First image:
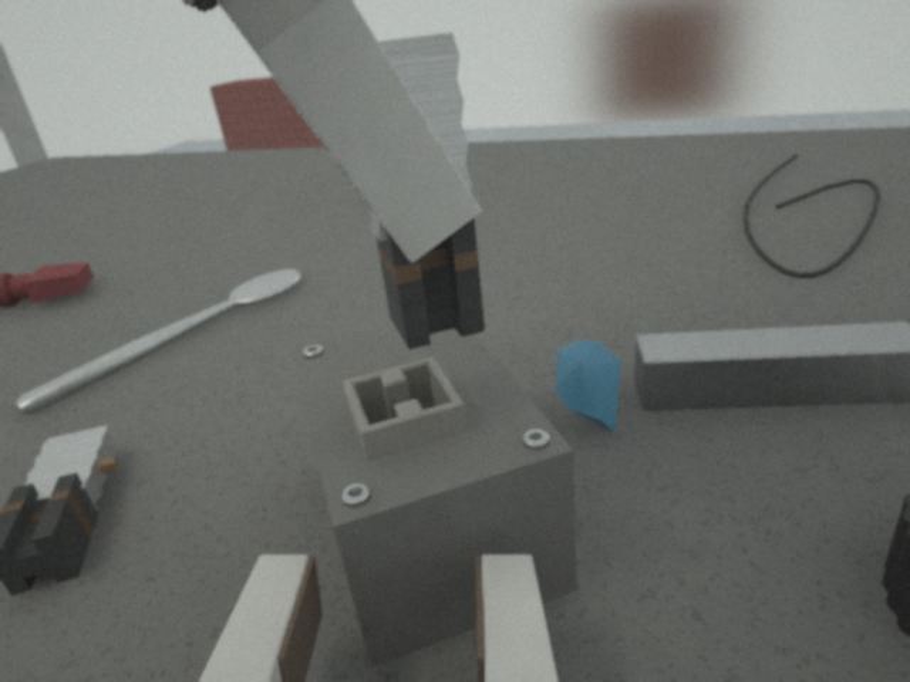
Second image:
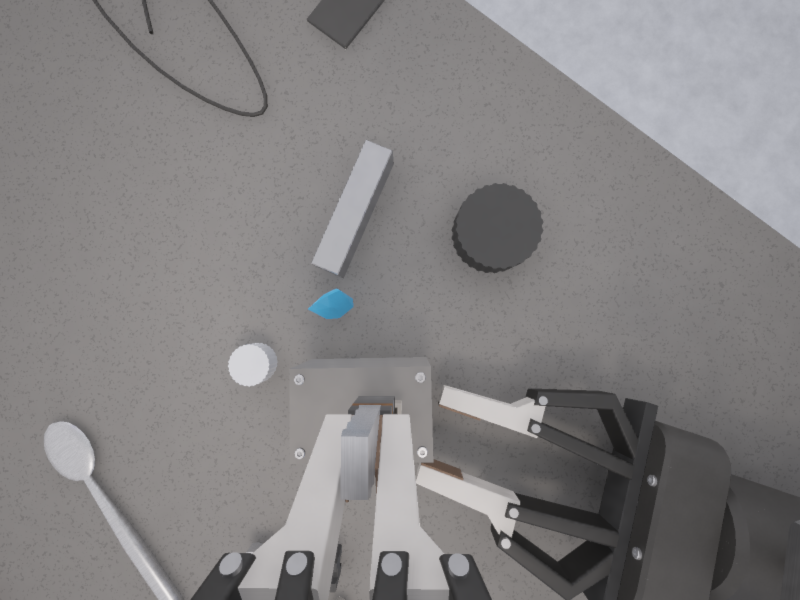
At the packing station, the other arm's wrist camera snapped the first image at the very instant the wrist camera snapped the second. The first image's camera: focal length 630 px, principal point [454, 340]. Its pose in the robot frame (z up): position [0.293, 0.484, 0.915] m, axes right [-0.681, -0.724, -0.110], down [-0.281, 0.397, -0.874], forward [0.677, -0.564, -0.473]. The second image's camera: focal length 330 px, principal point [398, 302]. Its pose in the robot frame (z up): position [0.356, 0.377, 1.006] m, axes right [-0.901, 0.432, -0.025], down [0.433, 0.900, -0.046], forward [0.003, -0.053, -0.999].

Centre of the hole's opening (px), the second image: [379, 426]
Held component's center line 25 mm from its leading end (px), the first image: [420, 210]
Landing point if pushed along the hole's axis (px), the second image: [379, 406]
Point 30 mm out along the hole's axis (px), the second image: [373, 451]
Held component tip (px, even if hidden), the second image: [376, 414]
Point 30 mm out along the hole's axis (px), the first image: [377, 262]
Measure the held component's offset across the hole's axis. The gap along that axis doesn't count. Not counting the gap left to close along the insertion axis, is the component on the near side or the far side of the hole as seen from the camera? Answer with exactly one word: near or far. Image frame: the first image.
far
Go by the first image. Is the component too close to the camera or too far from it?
Too far
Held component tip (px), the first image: [436, 326]
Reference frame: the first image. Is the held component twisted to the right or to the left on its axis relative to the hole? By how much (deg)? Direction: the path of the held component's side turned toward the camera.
1° left
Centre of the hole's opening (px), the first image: [400, 390]
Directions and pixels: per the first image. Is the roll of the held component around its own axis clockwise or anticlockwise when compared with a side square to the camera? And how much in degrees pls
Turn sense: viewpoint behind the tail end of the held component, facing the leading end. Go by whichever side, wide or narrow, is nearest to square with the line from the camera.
13° anticlockwise
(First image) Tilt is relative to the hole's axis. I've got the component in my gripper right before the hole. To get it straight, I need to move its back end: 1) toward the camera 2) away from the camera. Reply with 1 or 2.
1
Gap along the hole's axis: 13.3 mm
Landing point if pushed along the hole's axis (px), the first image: [443, 379]
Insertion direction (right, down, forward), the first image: [0.11, 0.87, 0.47]
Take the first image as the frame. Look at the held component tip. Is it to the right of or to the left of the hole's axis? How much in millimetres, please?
9.7 mm right
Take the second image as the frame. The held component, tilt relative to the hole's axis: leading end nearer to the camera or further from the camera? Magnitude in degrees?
0°
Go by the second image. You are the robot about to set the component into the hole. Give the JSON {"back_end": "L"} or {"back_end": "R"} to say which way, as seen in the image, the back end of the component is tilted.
{"back_end": "L"}
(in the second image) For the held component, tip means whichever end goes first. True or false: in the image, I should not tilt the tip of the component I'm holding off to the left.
False
